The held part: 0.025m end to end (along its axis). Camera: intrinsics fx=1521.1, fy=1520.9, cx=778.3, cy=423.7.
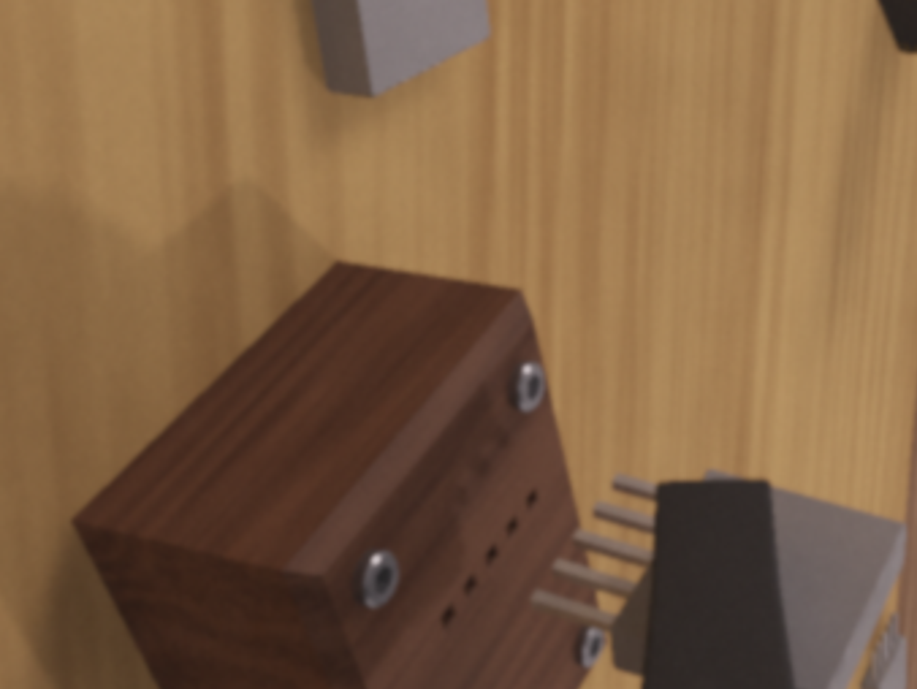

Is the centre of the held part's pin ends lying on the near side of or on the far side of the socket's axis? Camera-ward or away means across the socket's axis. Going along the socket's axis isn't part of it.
Near side
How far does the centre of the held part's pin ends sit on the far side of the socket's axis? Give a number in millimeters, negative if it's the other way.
-1
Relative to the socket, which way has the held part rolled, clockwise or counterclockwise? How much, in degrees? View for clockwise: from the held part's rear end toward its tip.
0°
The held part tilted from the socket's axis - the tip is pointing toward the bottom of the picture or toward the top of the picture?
Up
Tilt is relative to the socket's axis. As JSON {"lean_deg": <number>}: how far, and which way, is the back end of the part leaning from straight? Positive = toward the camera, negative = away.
{"lean_deg": -4}
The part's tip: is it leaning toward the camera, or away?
toward
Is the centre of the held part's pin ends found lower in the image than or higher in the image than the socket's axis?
Higher
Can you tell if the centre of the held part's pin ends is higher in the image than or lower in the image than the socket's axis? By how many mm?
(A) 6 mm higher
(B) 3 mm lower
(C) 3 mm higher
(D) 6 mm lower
C
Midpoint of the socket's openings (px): (492, 557)
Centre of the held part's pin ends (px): (576, 537)
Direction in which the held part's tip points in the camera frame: [-0.93, -0.25, 0.26]
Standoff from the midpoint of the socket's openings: 7 mm
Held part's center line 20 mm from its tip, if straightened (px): (811, 588)
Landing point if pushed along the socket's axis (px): (494, 520)
